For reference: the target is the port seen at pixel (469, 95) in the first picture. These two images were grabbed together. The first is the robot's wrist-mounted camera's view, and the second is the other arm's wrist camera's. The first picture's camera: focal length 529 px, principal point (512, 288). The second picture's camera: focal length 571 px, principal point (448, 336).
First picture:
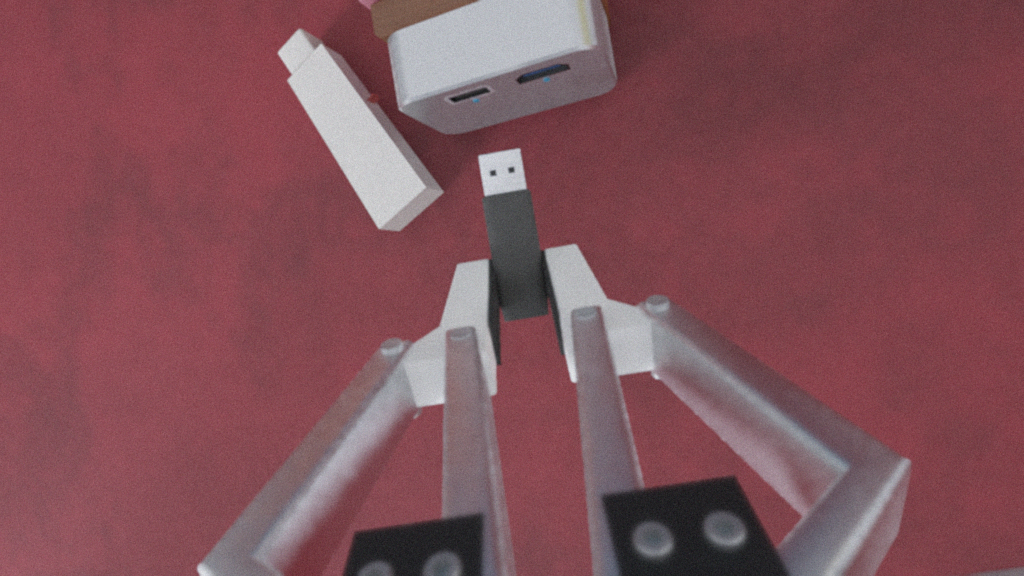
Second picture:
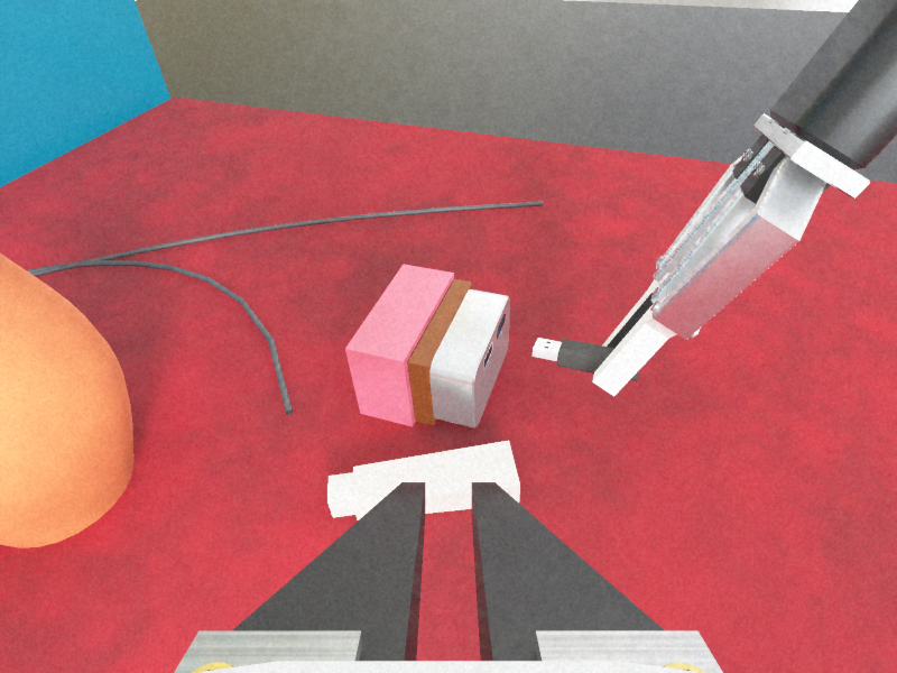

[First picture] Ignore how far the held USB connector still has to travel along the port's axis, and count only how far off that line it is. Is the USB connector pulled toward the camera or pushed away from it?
pulled
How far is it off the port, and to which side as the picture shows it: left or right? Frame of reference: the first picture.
5.9 mm to the right
